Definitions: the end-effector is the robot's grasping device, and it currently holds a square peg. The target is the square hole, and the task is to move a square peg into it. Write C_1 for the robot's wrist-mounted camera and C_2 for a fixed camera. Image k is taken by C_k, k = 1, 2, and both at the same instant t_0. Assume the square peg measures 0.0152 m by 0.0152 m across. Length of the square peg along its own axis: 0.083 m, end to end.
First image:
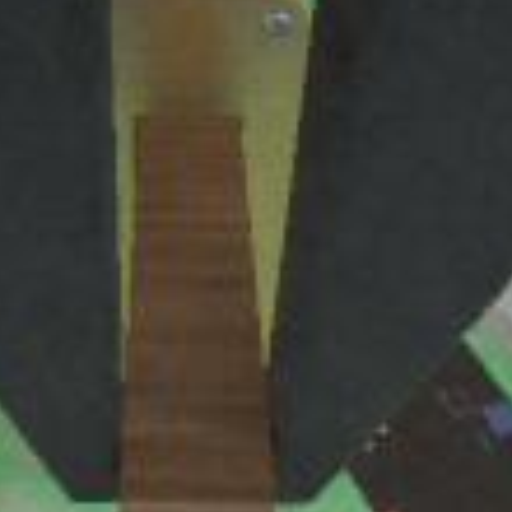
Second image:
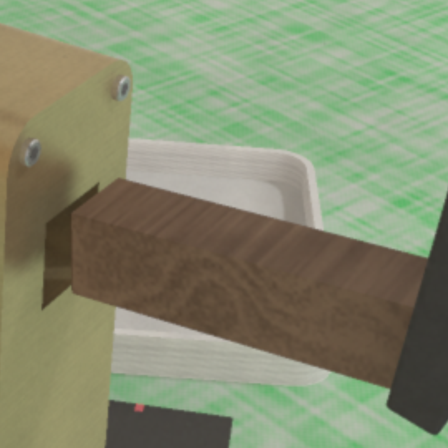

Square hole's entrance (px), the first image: (187, 161)
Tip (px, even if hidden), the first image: (188, 156)
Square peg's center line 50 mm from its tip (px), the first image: (192, 355)
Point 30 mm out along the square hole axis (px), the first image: (190, 278)
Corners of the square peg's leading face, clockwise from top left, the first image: (142, 116), (235, 117), (232, 195), (142, 194)
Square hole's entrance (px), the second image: (70, 245)
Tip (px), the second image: (92, 234)
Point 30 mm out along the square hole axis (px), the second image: (227, 302)
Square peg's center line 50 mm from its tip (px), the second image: (369, 311)
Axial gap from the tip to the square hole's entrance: 4.1 mm
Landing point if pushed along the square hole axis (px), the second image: (72, 226)
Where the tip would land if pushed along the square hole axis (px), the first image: (188, 142)

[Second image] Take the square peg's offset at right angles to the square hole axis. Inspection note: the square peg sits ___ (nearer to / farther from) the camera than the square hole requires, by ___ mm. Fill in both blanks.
Nearer to, 2.1 mm

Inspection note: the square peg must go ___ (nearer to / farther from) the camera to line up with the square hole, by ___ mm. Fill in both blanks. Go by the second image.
Farther from, 2.1 mm

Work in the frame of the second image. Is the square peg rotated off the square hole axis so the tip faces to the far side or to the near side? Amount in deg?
Far side, 2.8°

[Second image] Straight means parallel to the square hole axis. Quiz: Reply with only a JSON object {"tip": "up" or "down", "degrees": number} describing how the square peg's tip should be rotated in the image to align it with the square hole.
{"tip": "up", "degrees": 3.5}

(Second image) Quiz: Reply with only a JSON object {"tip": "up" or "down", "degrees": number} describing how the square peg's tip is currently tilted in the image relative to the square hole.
{"tip": "down", "degrees": 3.5}

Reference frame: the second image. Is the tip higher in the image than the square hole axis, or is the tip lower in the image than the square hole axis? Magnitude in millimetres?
Higher, 3.1 mm

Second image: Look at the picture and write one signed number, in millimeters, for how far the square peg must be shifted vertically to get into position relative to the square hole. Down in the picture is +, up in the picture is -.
+3.1 mm

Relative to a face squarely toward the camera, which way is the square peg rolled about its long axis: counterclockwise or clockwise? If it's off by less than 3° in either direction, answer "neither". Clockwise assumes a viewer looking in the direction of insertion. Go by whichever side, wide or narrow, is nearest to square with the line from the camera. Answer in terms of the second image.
Counterclockwise

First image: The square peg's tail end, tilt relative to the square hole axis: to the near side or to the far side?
Near side
